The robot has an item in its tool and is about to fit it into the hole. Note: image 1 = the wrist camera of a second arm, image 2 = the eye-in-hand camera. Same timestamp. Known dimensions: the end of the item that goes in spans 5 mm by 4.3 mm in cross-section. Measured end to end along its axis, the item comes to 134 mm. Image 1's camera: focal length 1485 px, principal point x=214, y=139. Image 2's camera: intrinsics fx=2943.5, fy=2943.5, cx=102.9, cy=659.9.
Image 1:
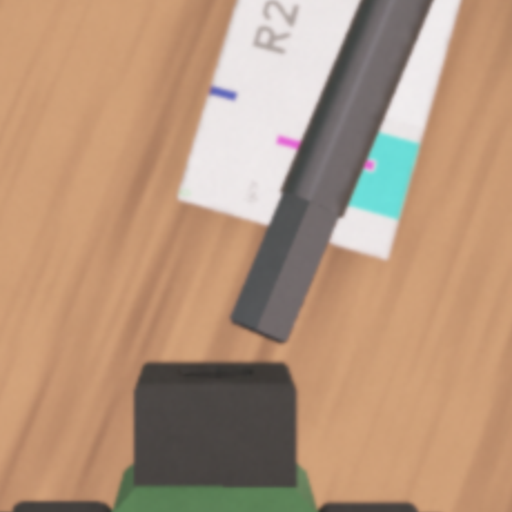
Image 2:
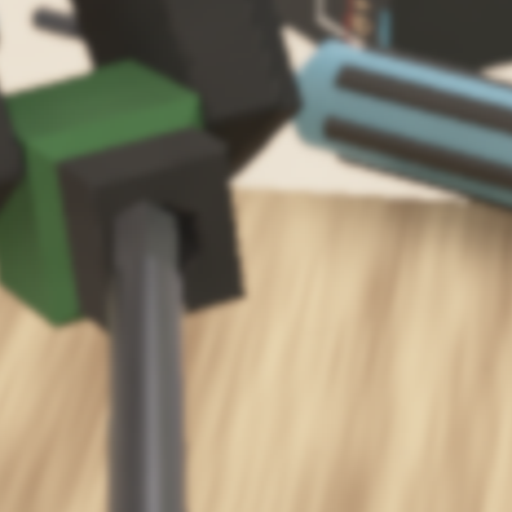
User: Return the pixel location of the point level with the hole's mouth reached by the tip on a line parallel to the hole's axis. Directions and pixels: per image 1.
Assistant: x=256, y=377
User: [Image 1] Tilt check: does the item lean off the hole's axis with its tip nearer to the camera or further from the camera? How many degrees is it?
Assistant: nearer, 5°
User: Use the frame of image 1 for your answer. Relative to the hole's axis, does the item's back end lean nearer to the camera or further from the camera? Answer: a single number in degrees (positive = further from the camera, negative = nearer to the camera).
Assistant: 5
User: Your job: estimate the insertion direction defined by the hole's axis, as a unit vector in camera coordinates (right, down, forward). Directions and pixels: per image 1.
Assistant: [0.00, 1.00, -0.01]
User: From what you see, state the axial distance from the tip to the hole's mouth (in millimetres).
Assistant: 3.1 mm
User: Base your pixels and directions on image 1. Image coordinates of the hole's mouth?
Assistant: x=215, y=372
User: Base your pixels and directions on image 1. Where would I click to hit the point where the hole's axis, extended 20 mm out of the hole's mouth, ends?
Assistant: x=215, y=97
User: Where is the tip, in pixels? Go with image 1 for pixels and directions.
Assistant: x=257, y=334
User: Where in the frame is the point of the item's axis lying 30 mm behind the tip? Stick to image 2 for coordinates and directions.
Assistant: x=146, y=422
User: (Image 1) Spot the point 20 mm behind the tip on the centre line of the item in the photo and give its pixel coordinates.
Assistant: x=364, y=77
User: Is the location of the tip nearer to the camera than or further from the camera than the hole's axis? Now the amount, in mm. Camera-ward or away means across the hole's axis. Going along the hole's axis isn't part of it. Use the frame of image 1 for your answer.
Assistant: nearer, 2.4 mm
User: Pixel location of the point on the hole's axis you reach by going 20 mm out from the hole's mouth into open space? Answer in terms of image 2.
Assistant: x=284, y=317
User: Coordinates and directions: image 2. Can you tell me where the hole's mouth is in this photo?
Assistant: x=170, y=242
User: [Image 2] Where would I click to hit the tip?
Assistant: x=144, y=231
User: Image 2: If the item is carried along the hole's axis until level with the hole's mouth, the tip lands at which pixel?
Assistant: x=129, y=221
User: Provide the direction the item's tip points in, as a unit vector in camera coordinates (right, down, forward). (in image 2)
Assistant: [0.01, -0.53, 0.85]
